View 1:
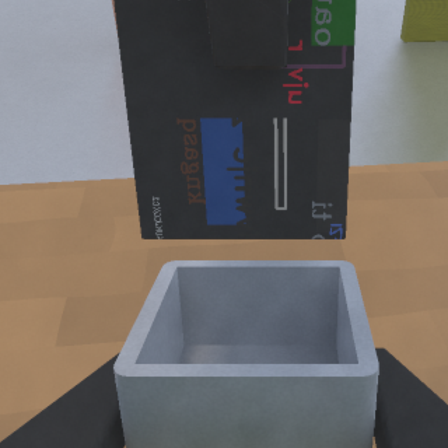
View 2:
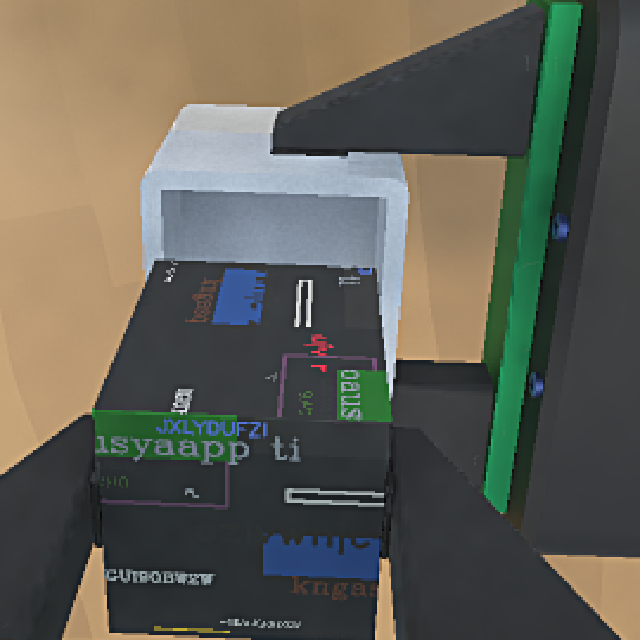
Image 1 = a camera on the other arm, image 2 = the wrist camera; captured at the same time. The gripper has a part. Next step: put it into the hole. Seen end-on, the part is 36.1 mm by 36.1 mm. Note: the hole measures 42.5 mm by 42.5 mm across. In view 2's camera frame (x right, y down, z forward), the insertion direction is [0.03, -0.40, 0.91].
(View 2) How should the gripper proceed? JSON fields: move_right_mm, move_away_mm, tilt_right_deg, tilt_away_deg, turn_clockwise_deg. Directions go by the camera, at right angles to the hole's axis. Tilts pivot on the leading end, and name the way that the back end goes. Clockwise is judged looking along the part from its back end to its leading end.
{"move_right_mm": 0.0, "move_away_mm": 0.0, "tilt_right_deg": 0, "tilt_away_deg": 0, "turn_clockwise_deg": 0}
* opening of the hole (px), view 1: (253, 307)
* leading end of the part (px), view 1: (250, 205)
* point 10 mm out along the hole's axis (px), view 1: (252, 267)
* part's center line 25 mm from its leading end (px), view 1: (246, 80)
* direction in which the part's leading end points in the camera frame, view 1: [0.00, 0.92, 0.40]
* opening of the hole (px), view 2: (272, 295)
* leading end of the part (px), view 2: (264, 358)
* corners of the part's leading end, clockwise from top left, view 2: (155, 258), (375, 267), (363, 449), (162, 441)
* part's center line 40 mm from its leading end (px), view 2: (244, 513)
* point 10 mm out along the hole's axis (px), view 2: (269, 319)
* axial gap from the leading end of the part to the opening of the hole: 24.3 mm
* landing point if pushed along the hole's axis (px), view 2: (272, 295)
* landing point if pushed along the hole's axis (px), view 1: (253, 307)
